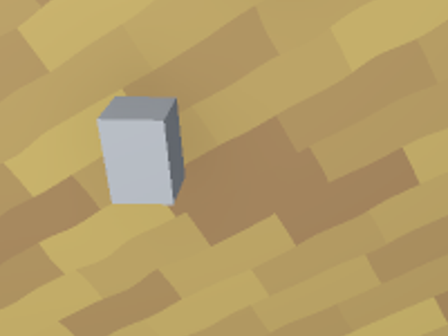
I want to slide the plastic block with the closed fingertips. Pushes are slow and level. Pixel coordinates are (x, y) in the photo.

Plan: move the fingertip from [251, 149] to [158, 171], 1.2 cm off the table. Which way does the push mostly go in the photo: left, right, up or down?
left

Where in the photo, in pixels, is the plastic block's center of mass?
[144, 150]

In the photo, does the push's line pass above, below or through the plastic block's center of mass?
Below it

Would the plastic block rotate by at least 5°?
Yes.
